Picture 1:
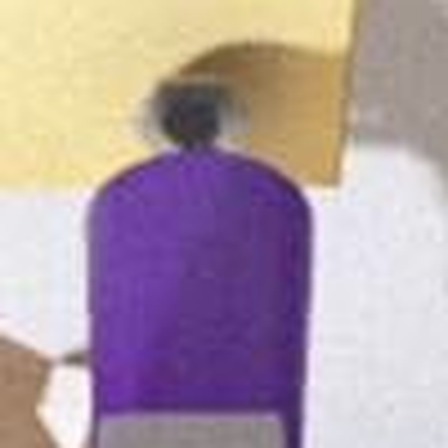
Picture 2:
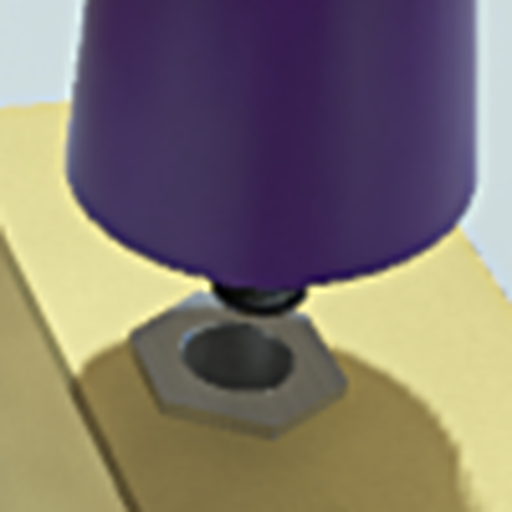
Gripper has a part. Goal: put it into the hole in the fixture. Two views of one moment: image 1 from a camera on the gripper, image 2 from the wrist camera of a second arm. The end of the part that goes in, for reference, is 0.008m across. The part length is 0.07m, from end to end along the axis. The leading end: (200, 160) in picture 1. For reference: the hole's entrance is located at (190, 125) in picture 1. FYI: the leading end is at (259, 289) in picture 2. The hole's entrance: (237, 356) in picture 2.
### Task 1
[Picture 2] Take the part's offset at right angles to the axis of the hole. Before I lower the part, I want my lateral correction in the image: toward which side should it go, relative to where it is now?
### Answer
The left.
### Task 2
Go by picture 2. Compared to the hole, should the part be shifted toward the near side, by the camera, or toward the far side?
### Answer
Toward the far side, 1.4 mm.
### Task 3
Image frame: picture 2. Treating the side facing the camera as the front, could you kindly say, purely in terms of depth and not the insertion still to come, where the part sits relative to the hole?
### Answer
In front of it
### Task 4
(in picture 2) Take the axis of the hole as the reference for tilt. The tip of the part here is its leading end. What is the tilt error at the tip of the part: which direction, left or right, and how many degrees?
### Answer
Right, 6°
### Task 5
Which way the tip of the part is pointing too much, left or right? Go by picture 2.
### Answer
It points too much to the right.
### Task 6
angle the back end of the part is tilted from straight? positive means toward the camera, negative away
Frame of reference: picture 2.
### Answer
+3°
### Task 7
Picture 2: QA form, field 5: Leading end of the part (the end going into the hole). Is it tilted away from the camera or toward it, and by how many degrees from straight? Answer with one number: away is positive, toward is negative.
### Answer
3°
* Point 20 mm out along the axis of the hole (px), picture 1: (187, 216)
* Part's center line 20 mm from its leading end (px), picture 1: (199, 270)
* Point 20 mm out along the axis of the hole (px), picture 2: (275, 159)
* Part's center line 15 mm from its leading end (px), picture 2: (269, 141)
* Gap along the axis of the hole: 8.2 mm
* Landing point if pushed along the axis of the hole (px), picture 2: (244, 368)
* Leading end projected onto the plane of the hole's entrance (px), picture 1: (201, 125)
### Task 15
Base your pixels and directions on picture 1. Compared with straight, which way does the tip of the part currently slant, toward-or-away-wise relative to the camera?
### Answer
Toward the camera
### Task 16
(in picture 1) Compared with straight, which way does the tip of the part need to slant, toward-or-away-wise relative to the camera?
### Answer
Away from the camera
